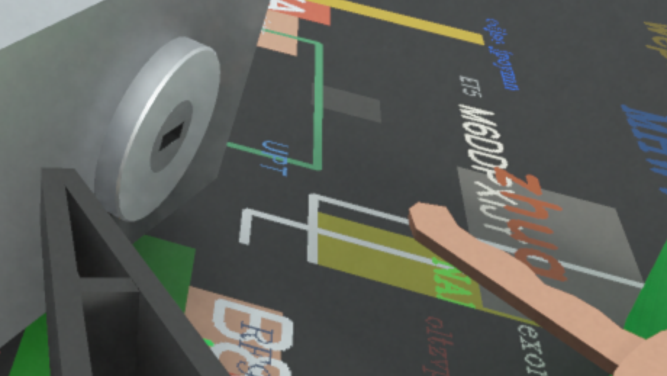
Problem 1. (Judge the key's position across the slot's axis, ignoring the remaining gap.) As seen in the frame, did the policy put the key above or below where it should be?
Above

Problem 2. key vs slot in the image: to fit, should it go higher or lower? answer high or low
low

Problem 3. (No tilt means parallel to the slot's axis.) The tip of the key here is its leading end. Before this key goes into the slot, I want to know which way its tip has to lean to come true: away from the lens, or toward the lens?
Toward the lens

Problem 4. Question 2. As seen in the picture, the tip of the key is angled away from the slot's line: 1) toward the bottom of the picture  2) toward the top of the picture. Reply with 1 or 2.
2

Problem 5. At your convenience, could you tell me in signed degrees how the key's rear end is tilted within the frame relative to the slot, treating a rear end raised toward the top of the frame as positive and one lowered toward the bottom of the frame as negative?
-8°

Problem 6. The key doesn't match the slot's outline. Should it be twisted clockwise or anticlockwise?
clockwise

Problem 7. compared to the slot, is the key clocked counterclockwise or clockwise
counterclockwise

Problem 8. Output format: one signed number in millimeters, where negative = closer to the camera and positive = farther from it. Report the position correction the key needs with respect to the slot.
-2.2
